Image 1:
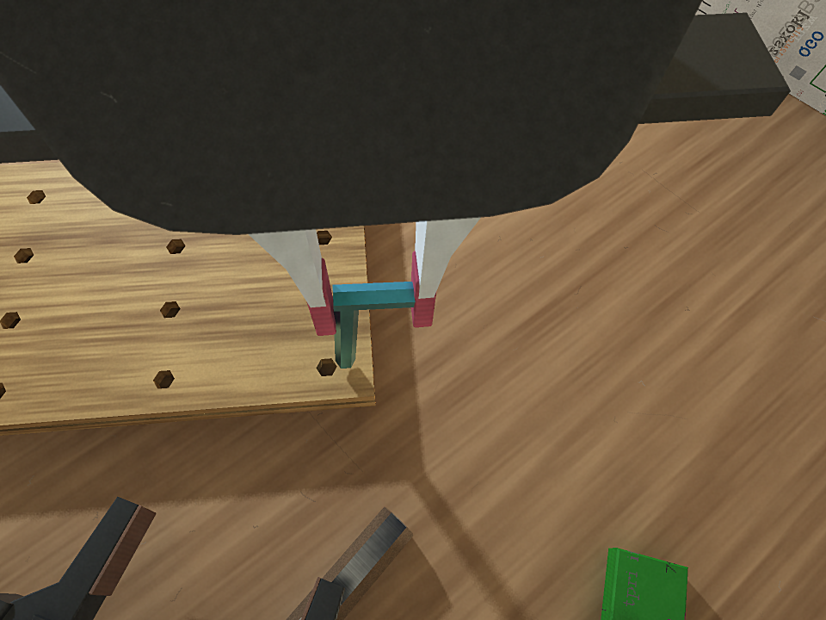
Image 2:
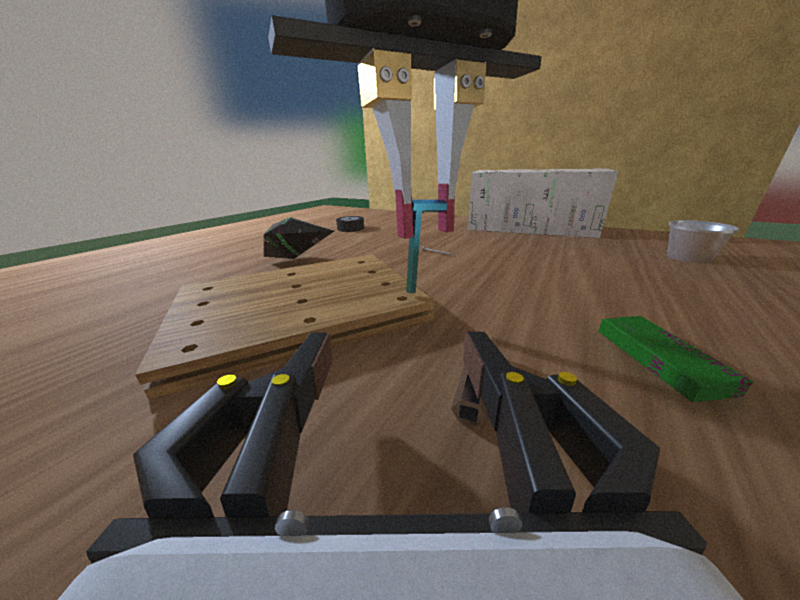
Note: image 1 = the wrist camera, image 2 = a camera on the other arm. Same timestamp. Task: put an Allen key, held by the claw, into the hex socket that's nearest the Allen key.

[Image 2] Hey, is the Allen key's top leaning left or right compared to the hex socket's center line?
Right
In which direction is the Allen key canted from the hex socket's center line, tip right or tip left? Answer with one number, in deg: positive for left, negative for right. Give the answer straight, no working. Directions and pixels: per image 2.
4.3
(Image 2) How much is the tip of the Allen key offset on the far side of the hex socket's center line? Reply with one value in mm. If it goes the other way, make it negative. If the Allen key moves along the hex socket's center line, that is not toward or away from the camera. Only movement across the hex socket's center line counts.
4
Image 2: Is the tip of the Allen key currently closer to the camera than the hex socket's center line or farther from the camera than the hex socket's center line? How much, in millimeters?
Farther, 4 mm
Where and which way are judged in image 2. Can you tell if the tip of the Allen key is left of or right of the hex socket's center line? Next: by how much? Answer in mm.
Right, 5 mm
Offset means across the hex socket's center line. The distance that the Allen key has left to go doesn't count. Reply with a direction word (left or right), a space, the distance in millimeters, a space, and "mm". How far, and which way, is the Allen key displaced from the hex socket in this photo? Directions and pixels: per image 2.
right 5 mm
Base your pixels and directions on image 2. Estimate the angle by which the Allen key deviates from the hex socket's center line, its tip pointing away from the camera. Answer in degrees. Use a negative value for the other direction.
-2.4
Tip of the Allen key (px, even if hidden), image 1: (345, 360)
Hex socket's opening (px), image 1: (326, 367)
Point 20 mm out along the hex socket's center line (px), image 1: (319, 347)
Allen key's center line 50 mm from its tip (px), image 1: (346, 297)
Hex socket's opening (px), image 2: (402, 298)
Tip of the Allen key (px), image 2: (410, 291)
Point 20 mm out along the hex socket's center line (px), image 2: (401, 267)
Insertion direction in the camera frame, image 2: [0.03, 0.90, 0.44]
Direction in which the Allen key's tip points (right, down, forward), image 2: [-0.05, 0.91, 0.40]
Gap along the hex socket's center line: 3 mm
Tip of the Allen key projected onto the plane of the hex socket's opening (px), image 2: (410, 295)
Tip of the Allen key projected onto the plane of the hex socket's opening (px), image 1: (345, 362)
